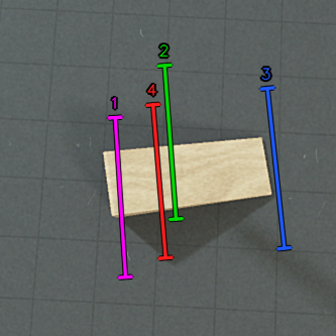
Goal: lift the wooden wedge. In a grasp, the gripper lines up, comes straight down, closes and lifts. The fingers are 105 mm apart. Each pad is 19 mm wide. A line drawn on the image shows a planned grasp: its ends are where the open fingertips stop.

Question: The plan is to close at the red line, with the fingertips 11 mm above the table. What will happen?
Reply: It's held firmly, and lifts cleanly.
